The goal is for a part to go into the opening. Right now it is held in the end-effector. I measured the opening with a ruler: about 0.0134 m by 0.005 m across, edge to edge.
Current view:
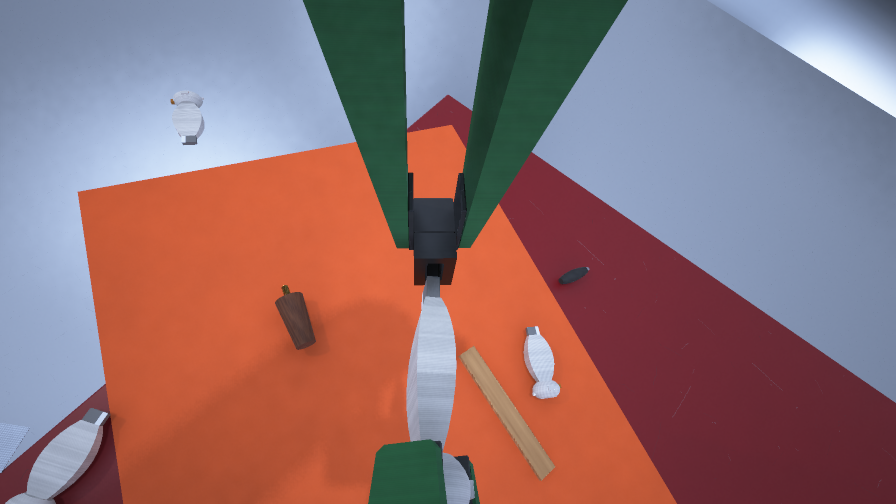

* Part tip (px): [430, 285]
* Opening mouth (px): [434, 272]
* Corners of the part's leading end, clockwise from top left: [427, 275], [439, 276], [433, 295], [422, 294]
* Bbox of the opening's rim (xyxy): [426, 264, 442, 280]
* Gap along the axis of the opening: 2.8 mm
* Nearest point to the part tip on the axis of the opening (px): [434, 280]
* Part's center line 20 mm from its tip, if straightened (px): [432, 342]
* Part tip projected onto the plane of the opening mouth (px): [430, 278]
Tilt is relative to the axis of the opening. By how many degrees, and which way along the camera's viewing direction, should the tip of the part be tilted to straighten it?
10.6° toward the camera
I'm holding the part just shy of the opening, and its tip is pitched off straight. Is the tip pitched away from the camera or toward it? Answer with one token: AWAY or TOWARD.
AWAY
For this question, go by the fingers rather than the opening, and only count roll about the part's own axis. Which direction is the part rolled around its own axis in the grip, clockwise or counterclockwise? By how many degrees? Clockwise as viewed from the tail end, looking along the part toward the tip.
27.2 degrees clockwise
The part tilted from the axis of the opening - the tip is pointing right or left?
Right
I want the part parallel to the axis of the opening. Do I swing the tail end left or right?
Right
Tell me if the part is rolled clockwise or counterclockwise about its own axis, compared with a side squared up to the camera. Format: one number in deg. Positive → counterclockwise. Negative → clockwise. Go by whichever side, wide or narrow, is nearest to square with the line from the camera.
-8.7
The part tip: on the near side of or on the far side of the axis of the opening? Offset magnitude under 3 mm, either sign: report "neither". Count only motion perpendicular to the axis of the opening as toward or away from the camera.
Far side
